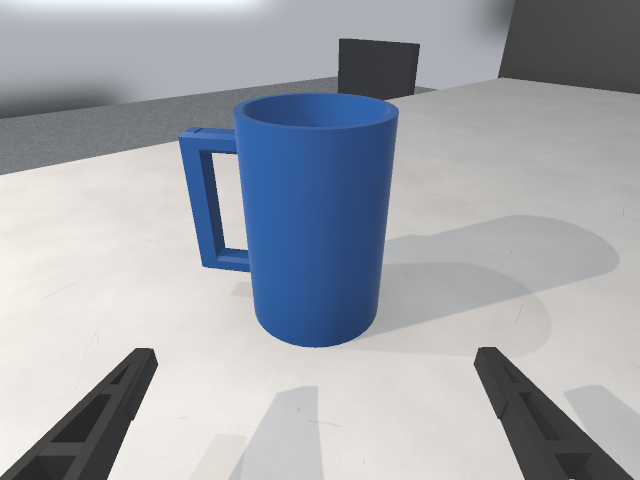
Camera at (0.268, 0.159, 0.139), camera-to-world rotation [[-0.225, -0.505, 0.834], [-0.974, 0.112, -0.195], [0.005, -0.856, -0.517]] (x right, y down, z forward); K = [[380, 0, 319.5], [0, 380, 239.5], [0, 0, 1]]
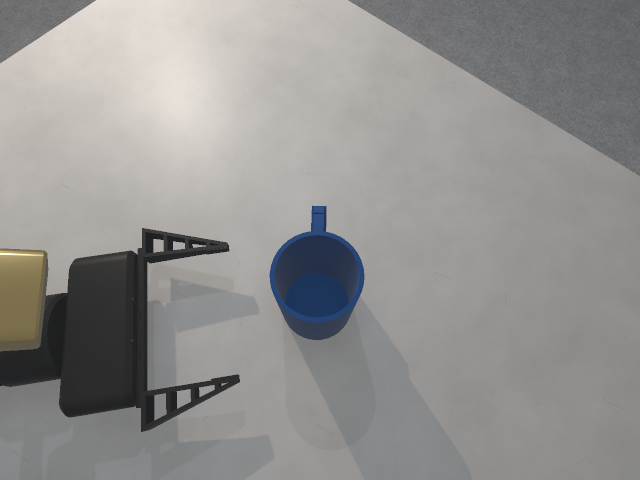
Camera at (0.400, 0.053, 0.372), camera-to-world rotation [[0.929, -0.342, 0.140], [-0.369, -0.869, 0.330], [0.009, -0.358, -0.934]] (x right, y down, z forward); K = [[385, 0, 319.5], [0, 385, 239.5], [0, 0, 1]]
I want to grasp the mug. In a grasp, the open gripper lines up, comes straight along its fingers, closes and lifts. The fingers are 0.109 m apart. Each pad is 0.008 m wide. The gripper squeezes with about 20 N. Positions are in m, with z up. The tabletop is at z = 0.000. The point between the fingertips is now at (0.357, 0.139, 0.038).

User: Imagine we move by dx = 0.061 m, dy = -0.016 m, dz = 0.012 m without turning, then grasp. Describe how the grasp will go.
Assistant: It's held firmly, and lifts cleanly.

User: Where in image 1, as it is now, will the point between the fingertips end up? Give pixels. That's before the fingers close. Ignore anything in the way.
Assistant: (321, 233)

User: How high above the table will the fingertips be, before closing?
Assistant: 0.050 m

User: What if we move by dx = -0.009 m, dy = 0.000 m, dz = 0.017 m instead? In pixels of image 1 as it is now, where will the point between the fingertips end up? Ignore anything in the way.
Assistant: (322, 336)

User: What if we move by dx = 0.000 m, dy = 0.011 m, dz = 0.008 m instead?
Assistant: (282, 345)

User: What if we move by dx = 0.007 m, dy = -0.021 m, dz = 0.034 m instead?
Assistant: (376, 254)

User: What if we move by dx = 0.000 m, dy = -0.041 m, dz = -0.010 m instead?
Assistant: (422, 355)

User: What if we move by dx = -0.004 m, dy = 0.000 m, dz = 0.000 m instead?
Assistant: (318, 363)

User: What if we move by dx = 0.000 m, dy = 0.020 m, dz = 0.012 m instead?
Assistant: (255, 341)

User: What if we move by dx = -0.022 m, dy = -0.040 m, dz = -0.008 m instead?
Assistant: (452, 402)

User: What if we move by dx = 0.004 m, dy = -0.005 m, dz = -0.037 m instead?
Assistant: (325, 409)
